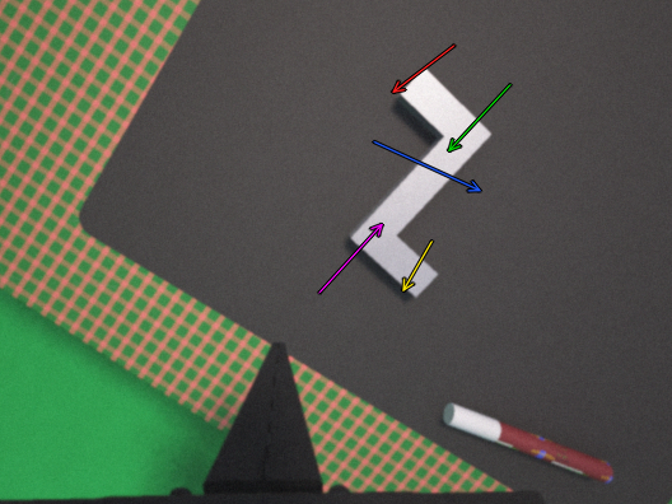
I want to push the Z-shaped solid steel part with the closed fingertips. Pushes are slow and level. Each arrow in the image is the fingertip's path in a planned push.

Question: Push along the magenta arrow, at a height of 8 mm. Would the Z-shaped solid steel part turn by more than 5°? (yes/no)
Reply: no
